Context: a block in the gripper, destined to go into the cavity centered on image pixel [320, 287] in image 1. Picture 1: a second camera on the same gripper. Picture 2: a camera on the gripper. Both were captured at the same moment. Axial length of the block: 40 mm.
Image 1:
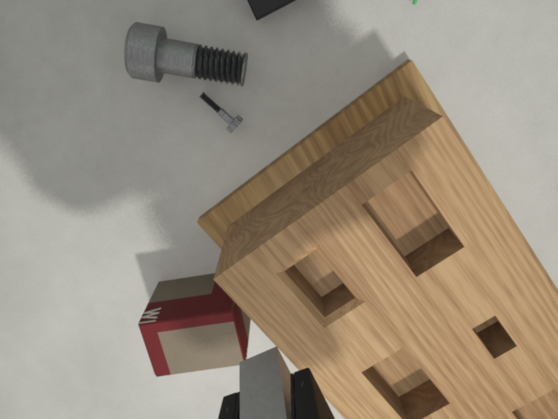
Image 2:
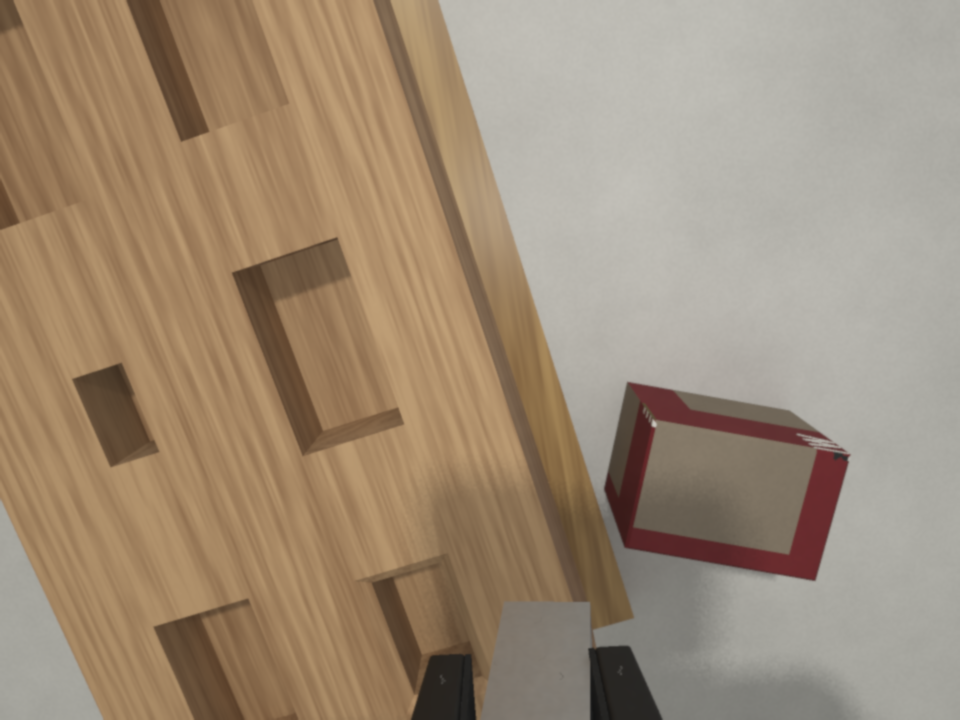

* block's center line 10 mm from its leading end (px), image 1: (276, 405)
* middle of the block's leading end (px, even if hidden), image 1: (273, 380)
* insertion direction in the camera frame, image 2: [0.02, -0.20, 0.98]
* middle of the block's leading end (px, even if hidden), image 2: (551, 668)
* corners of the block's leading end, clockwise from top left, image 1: (244, 361), (274, 348), (301, 399), (271, 411)
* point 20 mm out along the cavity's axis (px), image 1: (326, 324)
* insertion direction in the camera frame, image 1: [0.00, -0.36, 0.93]
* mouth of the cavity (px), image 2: (426, 636)
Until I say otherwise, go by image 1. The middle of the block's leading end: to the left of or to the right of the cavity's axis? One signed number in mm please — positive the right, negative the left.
-16
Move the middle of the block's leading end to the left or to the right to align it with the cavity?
right
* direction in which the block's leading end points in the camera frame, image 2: [0.13, -0.23, 0.96]
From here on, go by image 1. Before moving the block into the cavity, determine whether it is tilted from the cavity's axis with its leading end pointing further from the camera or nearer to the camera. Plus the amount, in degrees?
further, 4°
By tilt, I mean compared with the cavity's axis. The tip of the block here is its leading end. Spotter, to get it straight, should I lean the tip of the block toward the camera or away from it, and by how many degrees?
Toward the camera, 4°
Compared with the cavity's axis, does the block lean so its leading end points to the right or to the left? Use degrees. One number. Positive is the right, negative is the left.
-5
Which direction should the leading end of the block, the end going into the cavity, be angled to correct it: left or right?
right
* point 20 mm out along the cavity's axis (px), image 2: (412, 710)
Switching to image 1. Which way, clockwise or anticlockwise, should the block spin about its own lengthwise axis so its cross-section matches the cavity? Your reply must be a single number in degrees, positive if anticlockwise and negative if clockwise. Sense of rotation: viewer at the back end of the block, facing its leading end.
14
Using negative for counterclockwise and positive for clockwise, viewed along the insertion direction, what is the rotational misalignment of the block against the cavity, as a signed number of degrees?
+14°
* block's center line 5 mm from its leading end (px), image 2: (549, 691)
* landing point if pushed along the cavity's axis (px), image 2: (542, 583)
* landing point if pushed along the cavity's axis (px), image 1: (274, 328)
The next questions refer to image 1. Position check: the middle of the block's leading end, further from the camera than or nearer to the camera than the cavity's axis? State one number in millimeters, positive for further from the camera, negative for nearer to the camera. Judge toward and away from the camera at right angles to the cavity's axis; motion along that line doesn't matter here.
15
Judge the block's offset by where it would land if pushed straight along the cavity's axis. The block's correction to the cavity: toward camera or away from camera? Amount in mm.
Toward camera, 15 mm.
